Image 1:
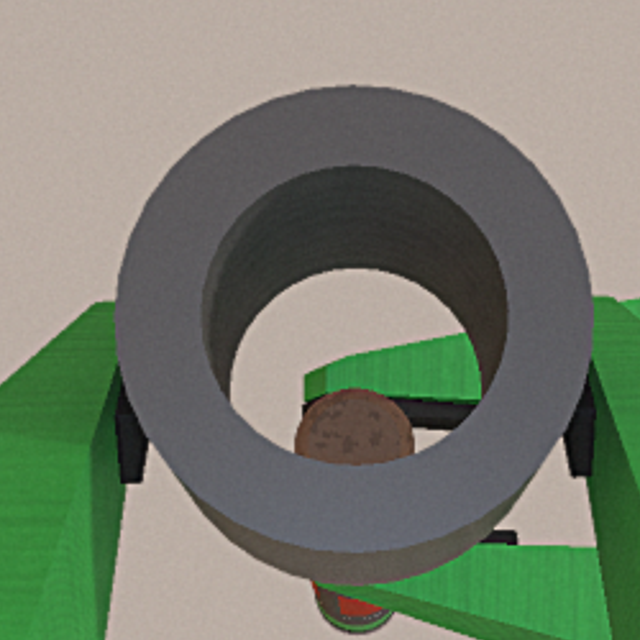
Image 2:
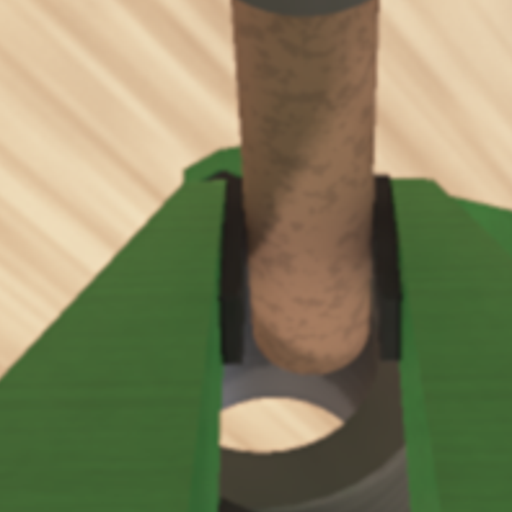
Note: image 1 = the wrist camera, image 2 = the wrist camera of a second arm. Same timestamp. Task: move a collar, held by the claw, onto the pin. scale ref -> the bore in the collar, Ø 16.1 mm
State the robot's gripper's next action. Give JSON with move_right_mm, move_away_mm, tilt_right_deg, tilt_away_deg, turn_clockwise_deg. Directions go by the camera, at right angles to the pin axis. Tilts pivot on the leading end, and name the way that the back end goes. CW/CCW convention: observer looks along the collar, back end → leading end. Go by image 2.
{"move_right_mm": 3.3, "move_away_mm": 0.1, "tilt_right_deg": 0, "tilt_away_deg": 0, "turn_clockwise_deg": 0}
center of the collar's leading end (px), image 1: [356, 390]
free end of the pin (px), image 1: [354, 445]
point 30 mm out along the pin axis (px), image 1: [352, 349]
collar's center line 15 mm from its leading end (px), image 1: [355, 340]
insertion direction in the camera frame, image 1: [-0.03, 0.19, 0.98]
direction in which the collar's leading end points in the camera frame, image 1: [-0.03, 0.19, 0.98]
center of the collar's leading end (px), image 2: [264, 348]
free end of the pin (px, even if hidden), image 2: [311, 331]
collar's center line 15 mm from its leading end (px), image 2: [270, 447]
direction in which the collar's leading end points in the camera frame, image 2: [0.02, -0.55, -0.84]
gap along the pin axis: 2 mm
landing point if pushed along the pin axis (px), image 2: [263, 334]
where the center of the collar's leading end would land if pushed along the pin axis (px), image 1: [356, 395]
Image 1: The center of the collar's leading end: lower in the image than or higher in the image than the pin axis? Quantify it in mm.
3 mm higher
